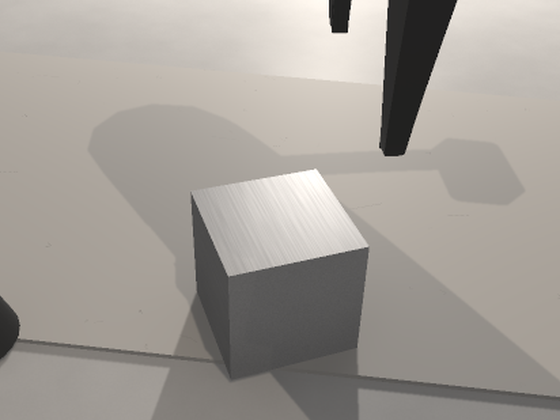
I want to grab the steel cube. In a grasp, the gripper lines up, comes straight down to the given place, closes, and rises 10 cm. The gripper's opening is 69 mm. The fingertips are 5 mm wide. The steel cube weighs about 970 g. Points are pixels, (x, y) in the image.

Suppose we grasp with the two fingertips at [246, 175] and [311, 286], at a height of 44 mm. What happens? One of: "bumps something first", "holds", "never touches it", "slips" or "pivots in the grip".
holds
